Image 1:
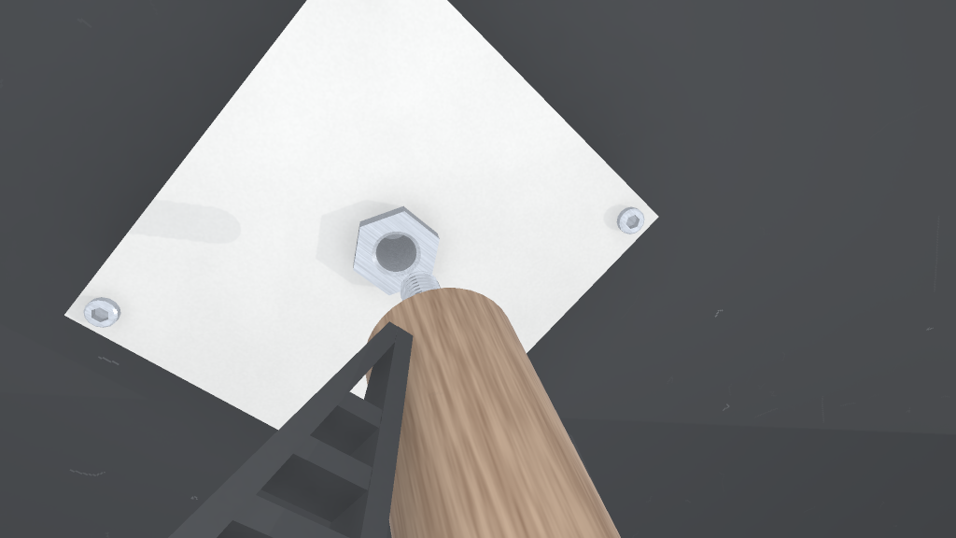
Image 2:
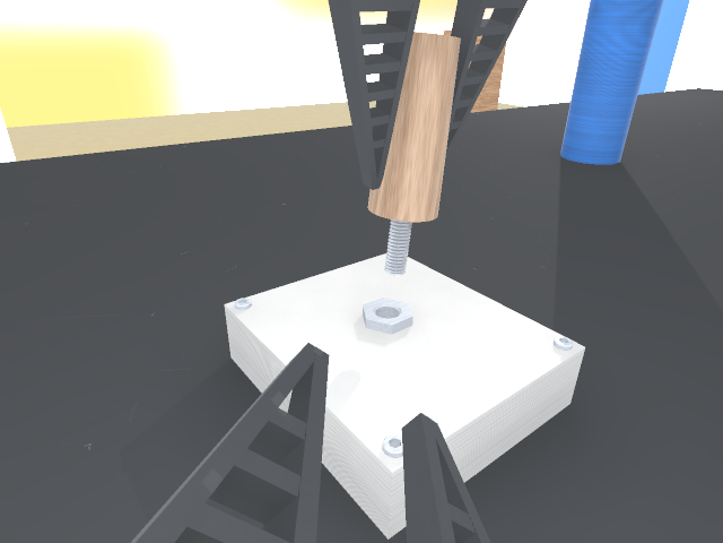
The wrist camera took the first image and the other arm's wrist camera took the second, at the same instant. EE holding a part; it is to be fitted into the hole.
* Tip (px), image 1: [419, 288]
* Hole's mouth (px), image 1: [396, 254]
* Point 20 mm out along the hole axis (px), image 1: [401, 292]
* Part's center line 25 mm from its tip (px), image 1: [443, 361]
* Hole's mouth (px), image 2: [387, 310]
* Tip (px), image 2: [394, 271]
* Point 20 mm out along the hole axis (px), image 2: [389, 262]
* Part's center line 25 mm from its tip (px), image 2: [403, 205]
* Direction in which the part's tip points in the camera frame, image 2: [-0.10, 0.91, 0.40]
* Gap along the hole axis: 15 mm
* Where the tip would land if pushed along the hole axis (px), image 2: [393, 306]
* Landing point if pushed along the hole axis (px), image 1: [413, 260]
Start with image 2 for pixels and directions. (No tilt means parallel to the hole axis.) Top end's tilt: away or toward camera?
away
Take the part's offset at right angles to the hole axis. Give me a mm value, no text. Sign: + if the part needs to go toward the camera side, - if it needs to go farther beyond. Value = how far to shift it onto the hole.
3
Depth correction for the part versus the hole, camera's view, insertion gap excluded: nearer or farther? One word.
nearer
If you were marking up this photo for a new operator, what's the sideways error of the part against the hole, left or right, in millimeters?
Right, 2 mm
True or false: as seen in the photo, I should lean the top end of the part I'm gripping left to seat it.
True
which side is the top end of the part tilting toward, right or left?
right
